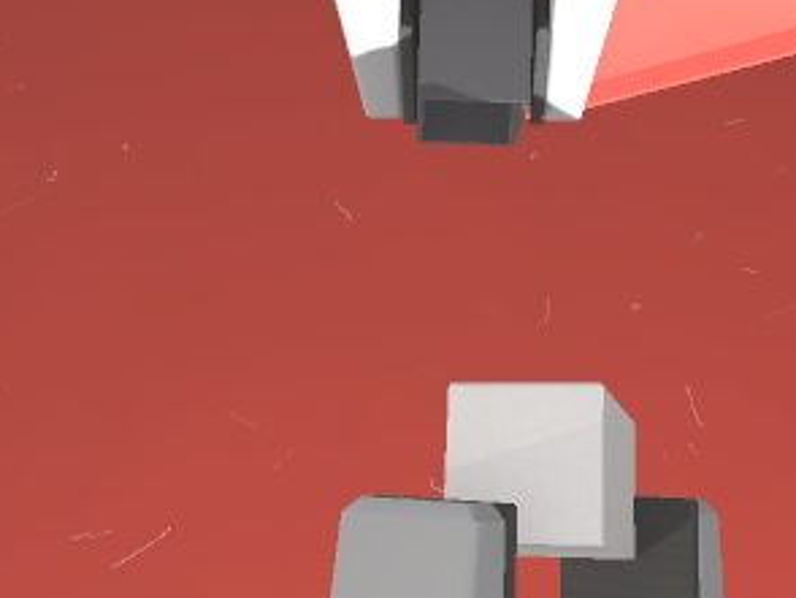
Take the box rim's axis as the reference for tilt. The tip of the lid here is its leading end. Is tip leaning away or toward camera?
away
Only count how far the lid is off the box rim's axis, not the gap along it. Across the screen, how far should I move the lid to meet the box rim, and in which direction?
9 mm to the left
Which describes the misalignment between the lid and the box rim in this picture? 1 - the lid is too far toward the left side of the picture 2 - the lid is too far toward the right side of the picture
2
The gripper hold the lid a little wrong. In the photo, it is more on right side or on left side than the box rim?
Right side
